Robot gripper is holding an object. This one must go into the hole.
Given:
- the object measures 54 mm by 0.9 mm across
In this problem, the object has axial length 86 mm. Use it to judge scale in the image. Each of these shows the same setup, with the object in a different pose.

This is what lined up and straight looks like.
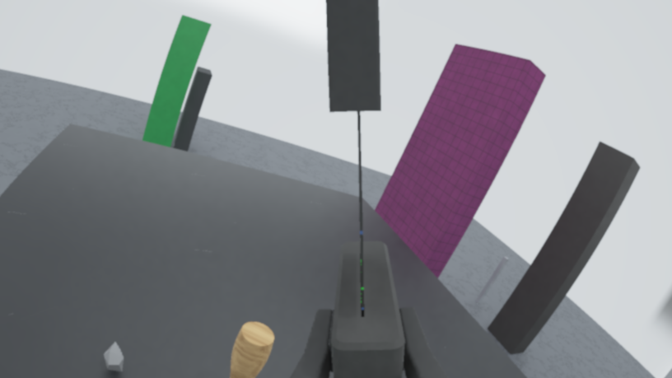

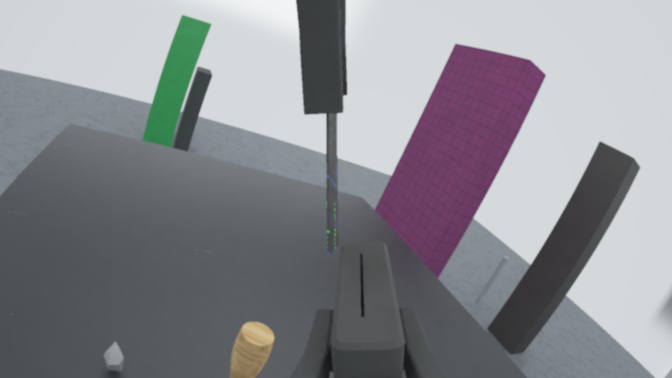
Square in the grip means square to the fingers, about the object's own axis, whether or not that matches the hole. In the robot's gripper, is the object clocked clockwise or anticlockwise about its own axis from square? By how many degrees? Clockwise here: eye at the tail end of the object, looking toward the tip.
0°
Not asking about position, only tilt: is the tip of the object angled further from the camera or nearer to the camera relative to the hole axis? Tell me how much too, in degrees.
19° nearer
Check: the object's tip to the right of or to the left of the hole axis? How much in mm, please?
11 mm left
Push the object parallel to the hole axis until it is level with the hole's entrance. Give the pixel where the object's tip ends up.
(334, 268)
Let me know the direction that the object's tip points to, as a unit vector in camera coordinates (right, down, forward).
[0.01, 1.00, 0.00]

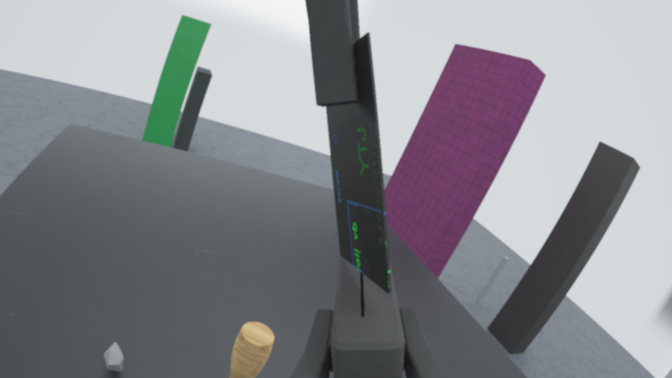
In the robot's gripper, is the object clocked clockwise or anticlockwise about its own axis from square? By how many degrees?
26° anticlockwise
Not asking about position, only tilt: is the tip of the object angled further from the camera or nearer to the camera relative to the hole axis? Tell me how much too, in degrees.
7° nearer
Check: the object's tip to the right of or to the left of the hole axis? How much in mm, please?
0 mm
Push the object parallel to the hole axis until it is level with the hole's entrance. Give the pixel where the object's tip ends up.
(361, 280)
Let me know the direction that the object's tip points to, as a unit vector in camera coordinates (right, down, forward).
[0.09, 0.97, 0.21]
